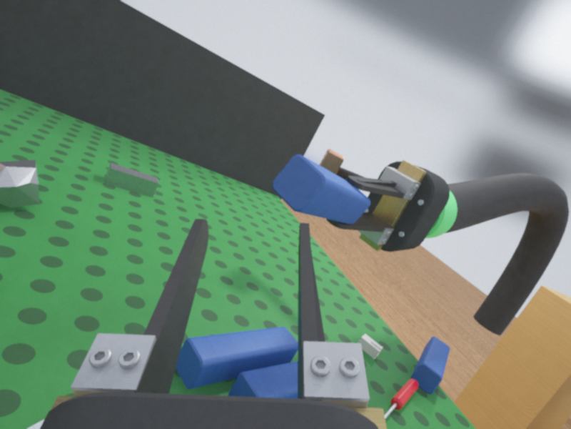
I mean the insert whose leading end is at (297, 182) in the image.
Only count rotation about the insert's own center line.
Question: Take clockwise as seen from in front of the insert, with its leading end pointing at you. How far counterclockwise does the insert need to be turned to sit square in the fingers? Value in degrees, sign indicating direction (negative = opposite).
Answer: 10

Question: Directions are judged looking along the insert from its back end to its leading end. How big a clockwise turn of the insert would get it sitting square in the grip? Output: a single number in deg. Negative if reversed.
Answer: 10

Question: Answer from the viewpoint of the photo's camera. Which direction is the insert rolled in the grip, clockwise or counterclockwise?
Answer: Clockwise

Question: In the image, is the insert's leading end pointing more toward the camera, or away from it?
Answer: Toward
